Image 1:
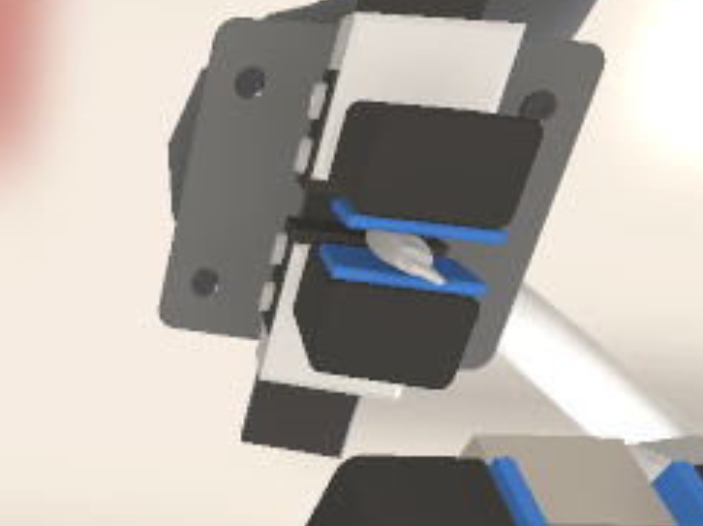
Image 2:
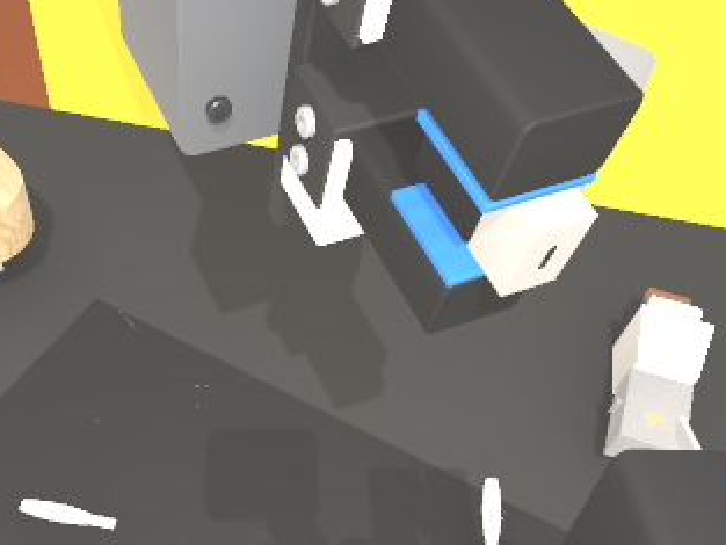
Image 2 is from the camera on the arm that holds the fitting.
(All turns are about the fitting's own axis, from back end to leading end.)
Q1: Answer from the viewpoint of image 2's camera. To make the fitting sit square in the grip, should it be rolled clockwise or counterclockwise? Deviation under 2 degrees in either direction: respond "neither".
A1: Clockwise
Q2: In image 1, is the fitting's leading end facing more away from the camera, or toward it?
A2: Toward
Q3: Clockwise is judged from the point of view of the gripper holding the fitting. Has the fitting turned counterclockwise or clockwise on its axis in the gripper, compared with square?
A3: Counterclockwise
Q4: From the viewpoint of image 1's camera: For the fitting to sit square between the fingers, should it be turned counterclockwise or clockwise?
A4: Counterclockwise
